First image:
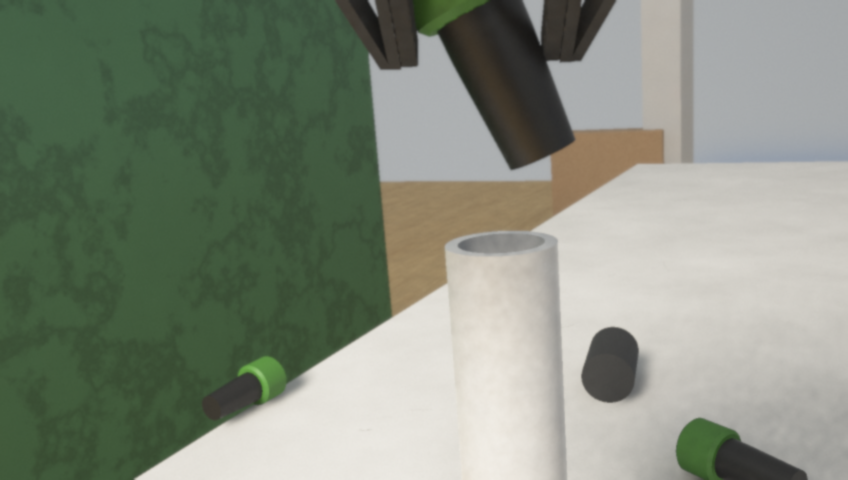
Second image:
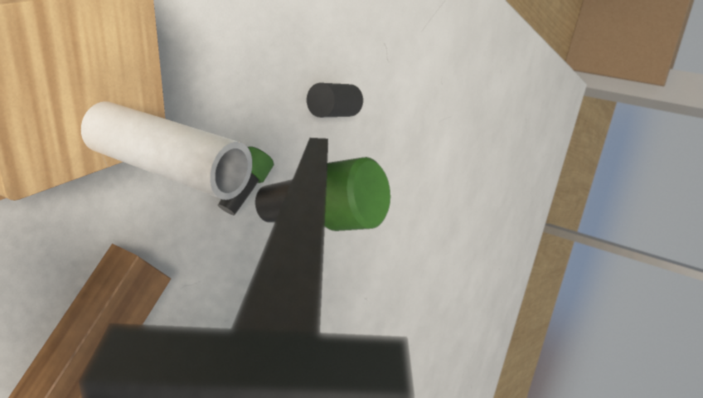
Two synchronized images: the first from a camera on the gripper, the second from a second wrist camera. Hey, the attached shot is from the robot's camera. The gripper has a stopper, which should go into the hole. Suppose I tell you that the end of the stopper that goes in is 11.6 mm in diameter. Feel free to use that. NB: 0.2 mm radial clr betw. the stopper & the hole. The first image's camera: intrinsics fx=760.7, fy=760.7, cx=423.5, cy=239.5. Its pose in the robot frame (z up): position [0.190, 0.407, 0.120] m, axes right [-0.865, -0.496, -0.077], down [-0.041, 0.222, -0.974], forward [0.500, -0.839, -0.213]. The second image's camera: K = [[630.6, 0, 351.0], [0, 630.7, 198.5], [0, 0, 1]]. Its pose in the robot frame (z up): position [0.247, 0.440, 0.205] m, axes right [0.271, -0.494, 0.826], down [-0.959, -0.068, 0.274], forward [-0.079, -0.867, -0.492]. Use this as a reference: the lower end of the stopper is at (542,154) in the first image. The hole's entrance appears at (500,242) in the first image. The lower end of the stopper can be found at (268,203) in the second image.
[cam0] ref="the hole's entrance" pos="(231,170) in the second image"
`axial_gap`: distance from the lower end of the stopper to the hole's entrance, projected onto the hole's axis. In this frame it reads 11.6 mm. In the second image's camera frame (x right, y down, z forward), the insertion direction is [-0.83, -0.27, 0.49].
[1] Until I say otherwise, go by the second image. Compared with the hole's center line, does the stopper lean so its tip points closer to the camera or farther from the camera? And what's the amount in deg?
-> Farther, 11 deg

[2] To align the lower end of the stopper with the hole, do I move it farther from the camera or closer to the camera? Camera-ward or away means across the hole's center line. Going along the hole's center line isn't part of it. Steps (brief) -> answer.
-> The second image: tip at (268,203), hole at (231,170)
The first image: tip at (542,154), hole at (500,242)
Let g be the gap along the axis, d the offset away from the second image's camera, and s the offset downward in the second image
s ≈ 4.8 mm
In the second image it looks 11.4 mm out along the axis: 0.76 g + 0.65 d - 0.01 s = 11.4
In the first image it looks 11.5 mm out along the axis: 0.97 g + 0.19 d - 0.12 s = 11.5
Solving: g = 11.7 mm, d = 4.0 mm
Answer: Closer

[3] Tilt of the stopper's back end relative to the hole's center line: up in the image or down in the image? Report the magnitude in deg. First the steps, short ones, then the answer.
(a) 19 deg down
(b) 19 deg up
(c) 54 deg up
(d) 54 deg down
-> Tip at (268,203)
30 mm back along its center line: (363,193)
If it were straight, that would be at (367,239)
The difference has a component of 42.1 px up in the image
At about 4.37 px/mm, that's 42.1 / 4.37 = 9.6 mm
Its back end leans asin(9.6 / 30) = 19° that way, so its tip points down in the image
Answer: b

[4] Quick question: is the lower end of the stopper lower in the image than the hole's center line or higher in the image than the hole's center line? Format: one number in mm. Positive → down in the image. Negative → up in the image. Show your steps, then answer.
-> Tip at (268,203), hole at (231,170)
Gap along the axis ≈ 11.6 mm
Pushed straight in, it lands at (235,191)
Its miss has a component of 18.4 px down in the image
Scale that way ≈ 3.83 px/mm
Offset = 18.4 / 3.83 = 4.8 mm
Answer: +4.8
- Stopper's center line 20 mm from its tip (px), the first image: (479,15)
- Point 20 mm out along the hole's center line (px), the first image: (492,94)
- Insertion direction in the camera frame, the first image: [0.08, 0.97, 0.21]
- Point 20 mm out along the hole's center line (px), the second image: (292,191)
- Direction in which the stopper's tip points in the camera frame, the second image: [-0.79, 0.08, 0.60]
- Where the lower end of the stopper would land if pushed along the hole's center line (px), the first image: (546,238)
